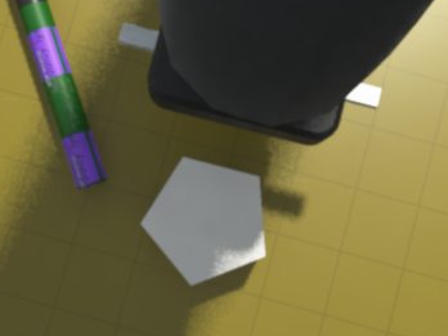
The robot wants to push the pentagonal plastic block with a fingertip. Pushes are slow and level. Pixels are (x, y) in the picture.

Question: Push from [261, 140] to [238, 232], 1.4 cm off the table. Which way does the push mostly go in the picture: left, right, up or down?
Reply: down

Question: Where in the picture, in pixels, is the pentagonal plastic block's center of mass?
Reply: [206, 220]

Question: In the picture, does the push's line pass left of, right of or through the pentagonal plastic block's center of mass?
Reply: Right of it

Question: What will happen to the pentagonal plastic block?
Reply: It slides, and turns clockwise by about 30° (seen from above).
